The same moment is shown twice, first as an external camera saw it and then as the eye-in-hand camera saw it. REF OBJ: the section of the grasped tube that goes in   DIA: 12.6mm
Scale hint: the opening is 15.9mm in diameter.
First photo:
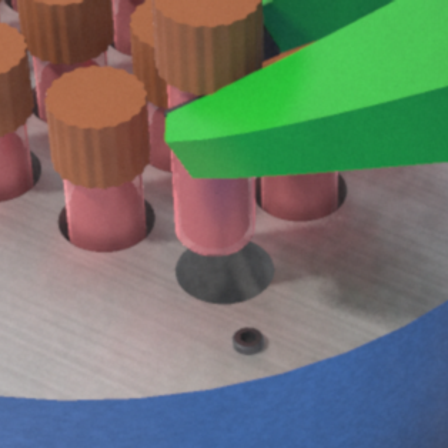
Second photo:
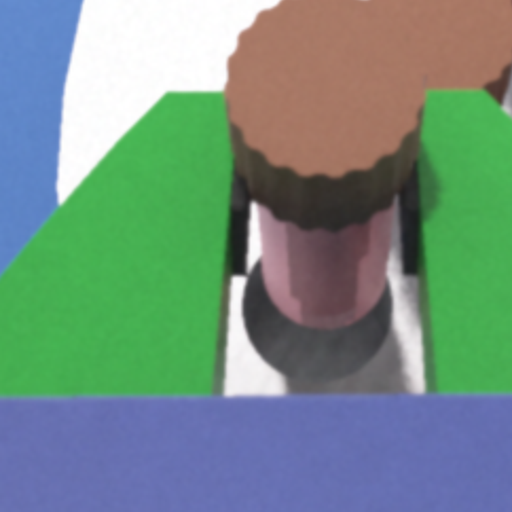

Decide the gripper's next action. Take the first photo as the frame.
Move the grasped tube 0.001 m right. Then guide it straight in.
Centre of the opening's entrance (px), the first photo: (224, 270)
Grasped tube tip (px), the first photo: (215, 231)
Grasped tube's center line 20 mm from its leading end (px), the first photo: (212, 132)
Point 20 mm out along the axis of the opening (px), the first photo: (221, 173)
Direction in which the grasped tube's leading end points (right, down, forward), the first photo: [-0.02, 0.68, 0.73]
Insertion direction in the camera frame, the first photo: [-0.02, 0.68, 0.73]
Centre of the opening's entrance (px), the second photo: (317, 303)
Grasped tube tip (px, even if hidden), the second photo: (325, 268)
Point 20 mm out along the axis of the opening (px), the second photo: (316, 238)
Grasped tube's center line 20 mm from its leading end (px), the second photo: (325, 196)
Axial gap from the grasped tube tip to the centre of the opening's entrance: 0.007 m
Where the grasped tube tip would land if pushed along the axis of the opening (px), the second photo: (325, 290)
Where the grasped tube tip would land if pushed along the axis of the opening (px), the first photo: (216, 266)
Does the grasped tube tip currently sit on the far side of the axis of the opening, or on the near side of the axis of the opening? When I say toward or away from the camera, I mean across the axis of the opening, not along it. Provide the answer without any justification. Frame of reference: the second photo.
Far side
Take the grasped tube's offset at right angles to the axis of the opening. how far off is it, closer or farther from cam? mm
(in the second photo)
farther, 1 mm
